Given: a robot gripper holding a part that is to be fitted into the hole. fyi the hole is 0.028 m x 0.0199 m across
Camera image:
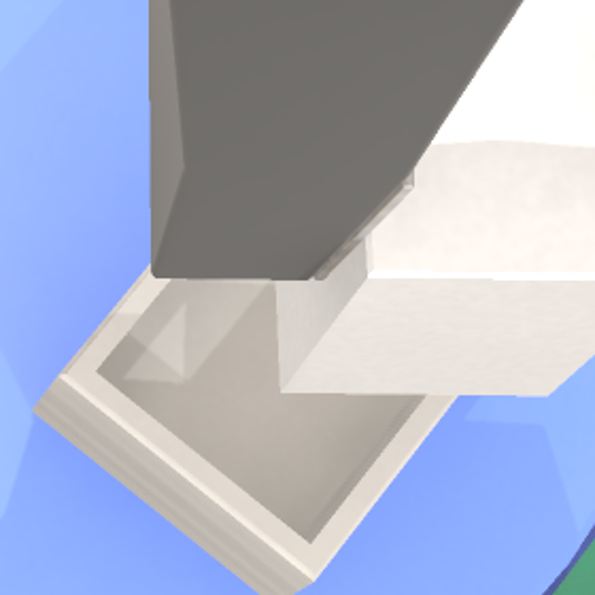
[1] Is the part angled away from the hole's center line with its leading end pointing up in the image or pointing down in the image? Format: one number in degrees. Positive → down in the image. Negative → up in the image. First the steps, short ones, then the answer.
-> Leading end at (402,212)
20 mm back along its center line: (506,71)
If it were straight, that would be at (533,85)
The difference has a component of 12.8 px up in the image
At about 16.49 px/mm, that's 12.8 / 16.49 = 0.8 mm
Its rear end leans asin(0.8 / 20) = 2° that way, so its leading end points down in the image
=> 2
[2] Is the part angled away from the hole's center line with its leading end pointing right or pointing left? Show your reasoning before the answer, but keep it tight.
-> Leading end at (402,212)
20 mm back along its center line: (506,71)
If it were straight, that would be at (533,85)
The difference has a component of 25.8 px left
At about 16.98 px/mm, that's 25.8 / 16.98 = 1.5 mm
Its rear end leans asin(1.5 / 20) = 4° that way, so its leading end points right
=> right
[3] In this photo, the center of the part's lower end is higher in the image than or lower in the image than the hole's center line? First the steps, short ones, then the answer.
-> Leading end at (402,212), hole at (314,317)
Gap along the axis ≈ 17.8 mm
Pushed straight in, it lands at (311,300)
Its miss has a component of 17.0 px up in the image
Scale that way ≈ 13.0 px/mm
Offset = 17.0 / 13.0 = 1.3 mm
=> higher
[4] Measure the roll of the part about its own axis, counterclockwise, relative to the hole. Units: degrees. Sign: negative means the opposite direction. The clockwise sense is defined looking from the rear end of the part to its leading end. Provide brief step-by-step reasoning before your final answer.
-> Across its leading end, its midline runs from (271,211) to (533,214)
Matched to the hole, that would run from (295,135) to (509,291)
So it's rolled about 38° counterclockwise
=> 38
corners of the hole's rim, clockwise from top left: (318,99), (528,265), (310,544), (95,371)
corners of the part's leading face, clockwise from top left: (263,34), (520,38), (546,397), (279,394)
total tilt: 5 deg
